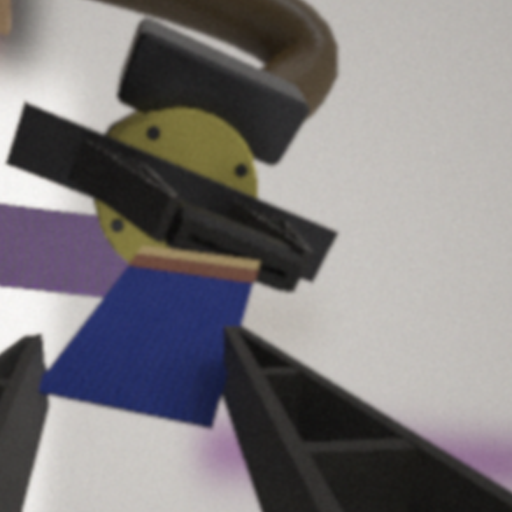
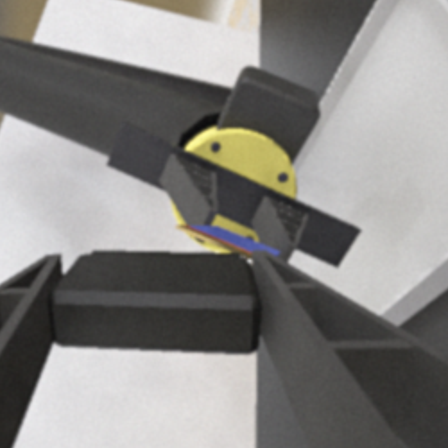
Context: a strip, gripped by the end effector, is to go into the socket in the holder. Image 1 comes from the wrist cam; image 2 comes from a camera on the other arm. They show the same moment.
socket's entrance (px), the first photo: (237, 256)
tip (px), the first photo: (199, 255)
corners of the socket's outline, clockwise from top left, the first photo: (190, 234), (286, 272), (283, 278), (188, 240)
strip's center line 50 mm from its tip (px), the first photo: (120, 405)
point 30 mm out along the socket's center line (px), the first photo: (269, 294)
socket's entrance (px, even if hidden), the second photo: (165, 267)
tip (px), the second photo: (220, 245)
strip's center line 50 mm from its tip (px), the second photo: (247, 239)
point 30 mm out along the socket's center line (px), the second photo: (175, 225)
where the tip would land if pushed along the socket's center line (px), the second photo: (222, 271)
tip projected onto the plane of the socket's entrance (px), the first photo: (190, 240)
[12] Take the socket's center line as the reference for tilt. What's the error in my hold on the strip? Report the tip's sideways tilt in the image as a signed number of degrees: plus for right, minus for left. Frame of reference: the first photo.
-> 18°
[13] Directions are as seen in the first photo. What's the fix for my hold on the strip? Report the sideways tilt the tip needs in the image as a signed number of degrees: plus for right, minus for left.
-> -18°
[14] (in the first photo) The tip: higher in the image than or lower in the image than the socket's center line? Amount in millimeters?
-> higher, 4 mm
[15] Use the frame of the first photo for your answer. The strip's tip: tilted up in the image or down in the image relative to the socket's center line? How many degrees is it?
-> up, 10°
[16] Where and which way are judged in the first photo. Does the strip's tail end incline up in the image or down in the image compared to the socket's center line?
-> down
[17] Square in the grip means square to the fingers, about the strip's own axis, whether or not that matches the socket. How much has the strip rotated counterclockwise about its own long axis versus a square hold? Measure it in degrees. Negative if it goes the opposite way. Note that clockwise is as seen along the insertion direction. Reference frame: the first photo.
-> -3
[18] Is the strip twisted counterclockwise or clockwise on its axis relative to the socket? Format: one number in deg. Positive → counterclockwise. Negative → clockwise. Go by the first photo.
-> +19
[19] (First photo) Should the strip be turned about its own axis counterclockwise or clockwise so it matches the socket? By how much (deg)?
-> clockwise, 19°
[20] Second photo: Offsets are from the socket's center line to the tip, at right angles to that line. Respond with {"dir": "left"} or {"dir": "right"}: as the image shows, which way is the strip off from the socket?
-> {"dir": "right"}
